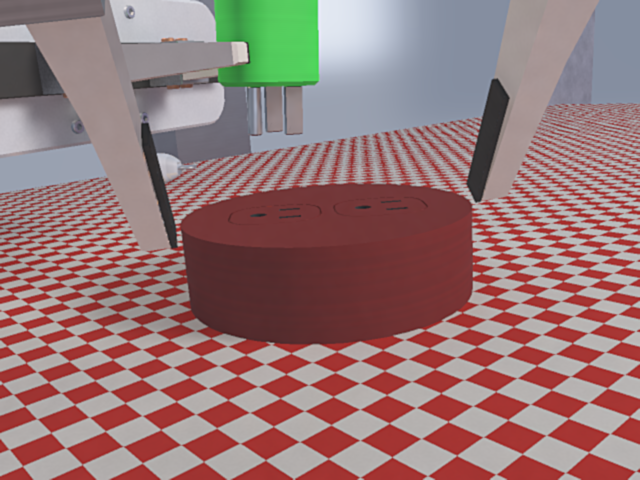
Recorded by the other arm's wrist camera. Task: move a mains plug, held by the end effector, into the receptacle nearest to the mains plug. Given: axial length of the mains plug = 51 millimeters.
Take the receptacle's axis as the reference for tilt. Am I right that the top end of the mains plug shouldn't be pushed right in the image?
Yes

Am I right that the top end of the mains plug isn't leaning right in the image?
No

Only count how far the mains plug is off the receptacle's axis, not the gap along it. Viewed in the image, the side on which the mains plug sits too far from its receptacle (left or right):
Right

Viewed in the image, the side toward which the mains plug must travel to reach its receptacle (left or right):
Left

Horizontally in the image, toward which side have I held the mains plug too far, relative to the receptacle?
The right.
